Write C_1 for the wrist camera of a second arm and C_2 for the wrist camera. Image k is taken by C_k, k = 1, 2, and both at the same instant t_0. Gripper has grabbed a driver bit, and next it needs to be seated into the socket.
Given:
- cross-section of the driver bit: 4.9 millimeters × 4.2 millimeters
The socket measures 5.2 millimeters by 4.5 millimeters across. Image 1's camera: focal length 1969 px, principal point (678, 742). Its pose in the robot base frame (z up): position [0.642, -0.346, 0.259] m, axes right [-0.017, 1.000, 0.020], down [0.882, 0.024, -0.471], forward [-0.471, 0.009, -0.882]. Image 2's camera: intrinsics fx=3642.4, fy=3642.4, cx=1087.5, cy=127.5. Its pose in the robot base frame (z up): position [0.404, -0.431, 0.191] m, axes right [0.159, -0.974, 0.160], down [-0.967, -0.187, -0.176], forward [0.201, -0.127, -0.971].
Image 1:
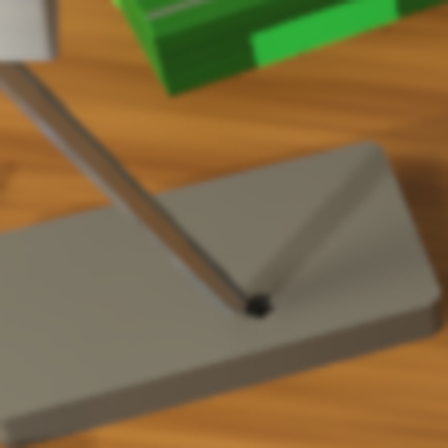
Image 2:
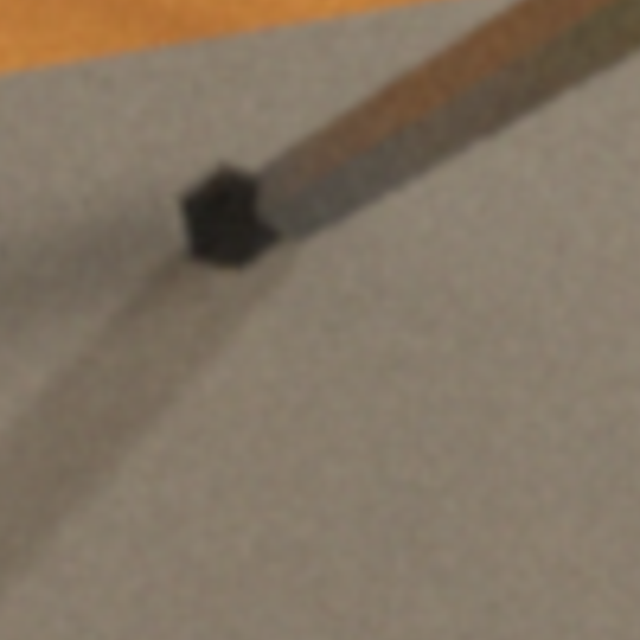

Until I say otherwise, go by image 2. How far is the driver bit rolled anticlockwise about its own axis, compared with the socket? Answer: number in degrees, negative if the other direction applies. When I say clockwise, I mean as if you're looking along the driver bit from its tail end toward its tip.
-12
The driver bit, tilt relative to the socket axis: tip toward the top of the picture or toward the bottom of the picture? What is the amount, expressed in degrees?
down, 3°
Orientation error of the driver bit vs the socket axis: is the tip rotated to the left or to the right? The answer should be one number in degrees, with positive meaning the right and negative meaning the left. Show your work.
Tip at (297, 196)
30 mm back along its center line: (528, 57)
If it were straight, that would be at (261, 82)
The difference has a component of 264.9 px to the right
At about 24.42 px/mm, that's 264.9 / 24.42 = 10.8 mm
Its tail end leans asin(10.8 / 30) = 21° that way, so its tip points to the left
So: -21
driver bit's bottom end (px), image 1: (235, 303)
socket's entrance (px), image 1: (258, 305)
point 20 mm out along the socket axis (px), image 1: (236, 218)
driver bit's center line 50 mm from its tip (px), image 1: (45, 110)
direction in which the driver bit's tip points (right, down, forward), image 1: [0.33, 0.34, 0.88]
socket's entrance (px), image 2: (228, 218)
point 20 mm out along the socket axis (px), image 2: (196, 150)
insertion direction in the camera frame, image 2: [-0.16, 0.18, 0.97]
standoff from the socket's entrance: 1.9 mm
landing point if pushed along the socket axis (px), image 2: (299, 203)
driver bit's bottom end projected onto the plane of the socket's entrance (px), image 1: (237, 311)
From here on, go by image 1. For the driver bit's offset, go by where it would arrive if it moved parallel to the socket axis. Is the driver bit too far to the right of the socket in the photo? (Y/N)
N
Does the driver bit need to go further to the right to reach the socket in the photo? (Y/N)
Y
